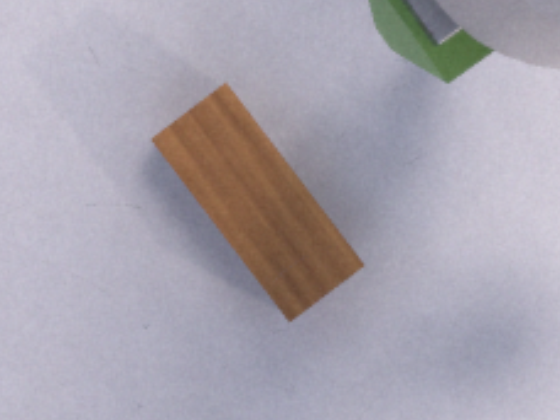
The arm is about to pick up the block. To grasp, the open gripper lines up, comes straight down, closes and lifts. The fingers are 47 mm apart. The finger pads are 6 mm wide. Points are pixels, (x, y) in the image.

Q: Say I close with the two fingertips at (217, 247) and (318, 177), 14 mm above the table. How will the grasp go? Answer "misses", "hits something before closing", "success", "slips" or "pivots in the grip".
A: success
